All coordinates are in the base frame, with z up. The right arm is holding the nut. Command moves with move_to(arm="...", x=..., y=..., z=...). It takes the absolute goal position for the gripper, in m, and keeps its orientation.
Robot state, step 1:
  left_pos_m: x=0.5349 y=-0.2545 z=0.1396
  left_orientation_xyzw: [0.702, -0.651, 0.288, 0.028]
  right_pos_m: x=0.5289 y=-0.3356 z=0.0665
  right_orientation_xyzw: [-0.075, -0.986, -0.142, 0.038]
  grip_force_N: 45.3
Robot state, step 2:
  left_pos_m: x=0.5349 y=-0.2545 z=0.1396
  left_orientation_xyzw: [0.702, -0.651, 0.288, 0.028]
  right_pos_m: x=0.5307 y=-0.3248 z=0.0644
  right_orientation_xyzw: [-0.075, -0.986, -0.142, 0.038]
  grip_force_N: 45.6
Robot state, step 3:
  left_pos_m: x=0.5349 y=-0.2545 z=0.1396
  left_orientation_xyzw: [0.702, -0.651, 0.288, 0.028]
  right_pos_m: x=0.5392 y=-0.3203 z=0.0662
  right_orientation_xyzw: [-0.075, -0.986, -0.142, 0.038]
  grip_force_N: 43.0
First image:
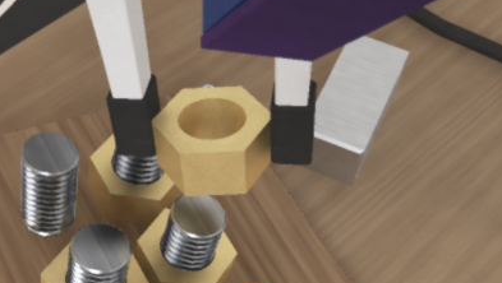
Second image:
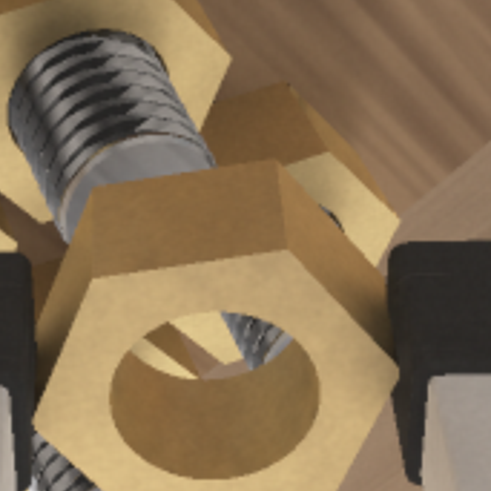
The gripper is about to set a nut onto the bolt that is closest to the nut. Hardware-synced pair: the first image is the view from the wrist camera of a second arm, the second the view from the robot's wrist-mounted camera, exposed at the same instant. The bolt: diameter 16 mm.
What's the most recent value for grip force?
43.0 N
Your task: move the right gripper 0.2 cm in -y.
move_to(arm="right", x=0.5392, y=-0.3223, z=0.0662)
